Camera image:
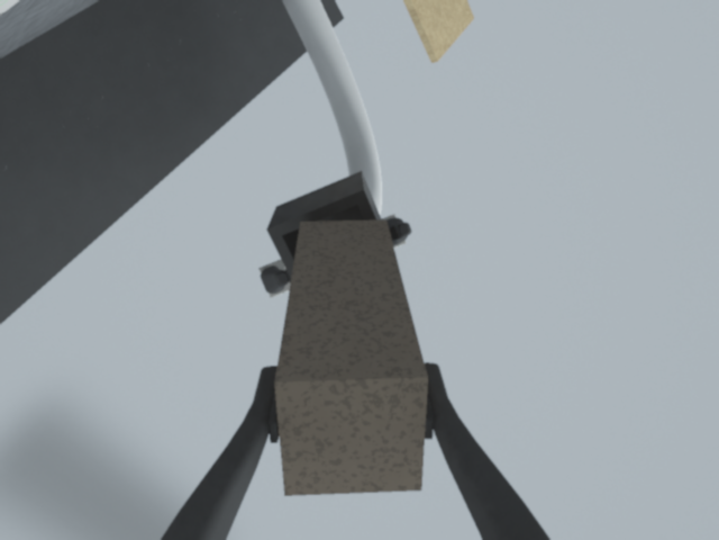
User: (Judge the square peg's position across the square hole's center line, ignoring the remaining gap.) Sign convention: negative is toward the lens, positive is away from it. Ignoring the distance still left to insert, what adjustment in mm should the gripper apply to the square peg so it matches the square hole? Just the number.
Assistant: 1.9
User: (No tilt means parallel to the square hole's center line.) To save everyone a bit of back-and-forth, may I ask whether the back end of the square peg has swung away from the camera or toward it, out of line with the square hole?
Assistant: Away
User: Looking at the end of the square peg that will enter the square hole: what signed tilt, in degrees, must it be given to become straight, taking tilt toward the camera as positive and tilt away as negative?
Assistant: -2°
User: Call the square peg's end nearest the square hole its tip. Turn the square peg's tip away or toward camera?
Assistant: away
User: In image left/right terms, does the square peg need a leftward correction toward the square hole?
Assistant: Yes
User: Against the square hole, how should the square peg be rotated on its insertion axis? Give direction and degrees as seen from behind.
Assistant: Anticlockwise 22°
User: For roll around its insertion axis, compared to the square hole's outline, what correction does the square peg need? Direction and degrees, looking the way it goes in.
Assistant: Counterclockwise 22°
